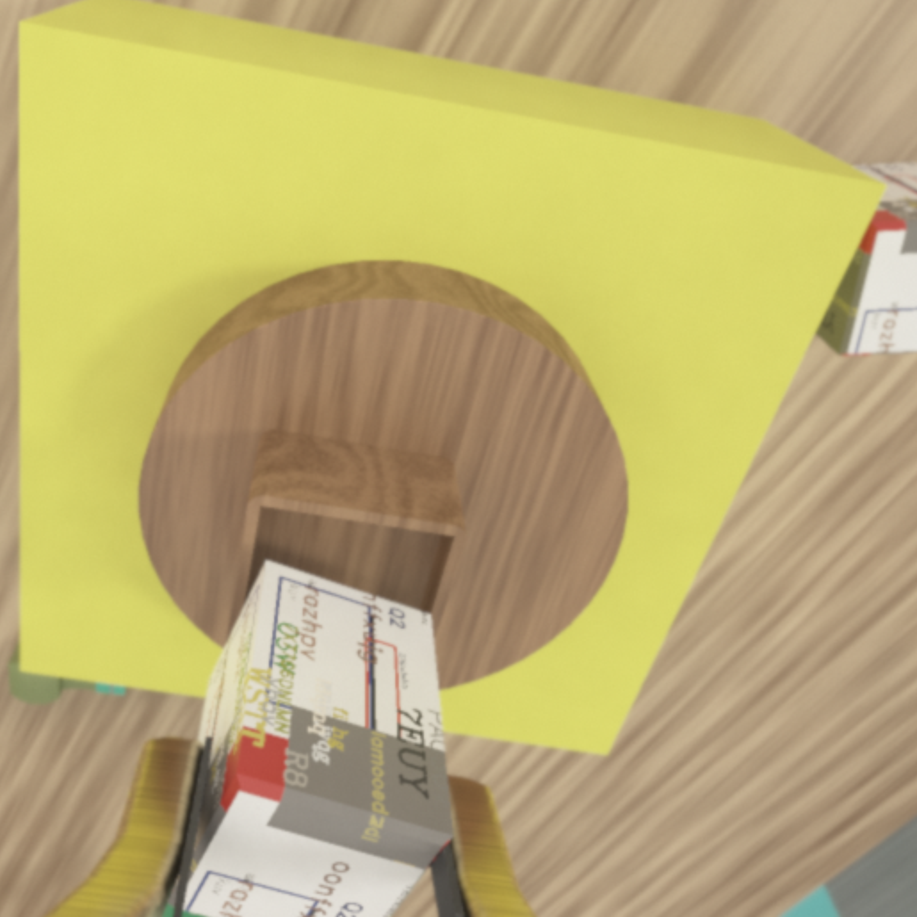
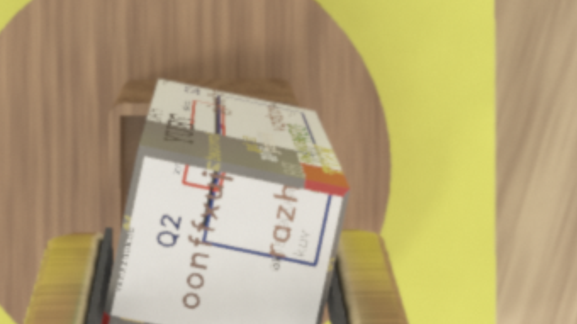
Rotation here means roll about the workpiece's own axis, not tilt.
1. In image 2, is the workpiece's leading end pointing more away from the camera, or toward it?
Away
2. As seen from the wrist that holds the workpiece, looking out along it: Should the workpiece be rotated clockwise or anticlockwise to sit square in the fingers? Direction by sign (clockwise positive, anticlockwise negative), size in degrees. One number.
-12
